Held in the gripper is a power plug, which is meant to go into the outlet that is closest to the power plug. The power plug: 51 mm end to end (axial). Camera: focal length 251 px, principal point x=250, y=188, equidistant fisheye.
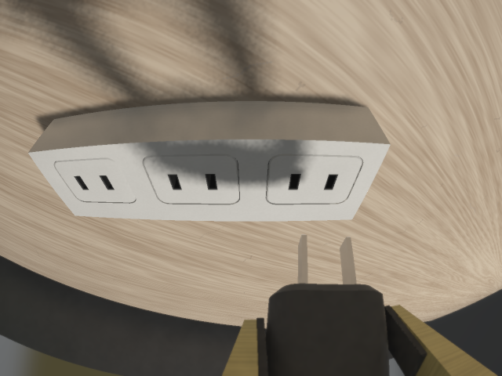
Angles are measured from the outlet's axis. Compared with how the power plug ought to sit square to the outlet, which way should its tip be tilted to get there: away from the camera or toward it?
Toward it
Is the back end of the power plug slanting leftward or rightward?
It slants leftward.
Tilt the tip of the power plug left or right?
Left
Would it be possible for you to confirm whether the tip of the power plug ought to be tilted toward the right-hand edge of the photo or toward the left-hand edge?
It ought to be tilted toward the left-hand edge.
